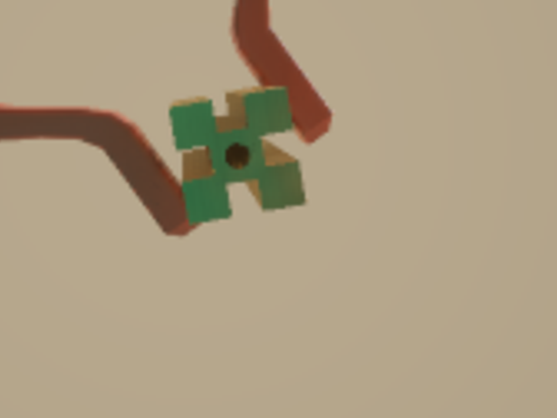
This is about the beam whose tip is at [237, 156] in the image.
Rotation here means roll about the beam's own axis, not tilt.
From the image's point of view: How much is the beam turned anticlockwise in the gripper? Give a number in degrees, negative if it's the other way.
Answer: -26
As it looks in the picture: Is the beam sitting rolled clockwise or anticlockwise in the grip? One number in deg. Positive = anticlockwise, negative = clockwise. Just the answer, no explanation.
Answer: -26
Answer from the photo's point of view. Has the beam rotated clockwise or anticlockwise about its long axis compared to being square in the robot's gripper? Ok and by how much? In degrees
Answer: clockwise, 26°
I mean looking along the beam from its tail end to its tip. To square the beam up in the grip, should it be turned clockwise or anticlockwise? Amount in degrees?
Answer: clockwise, 26°
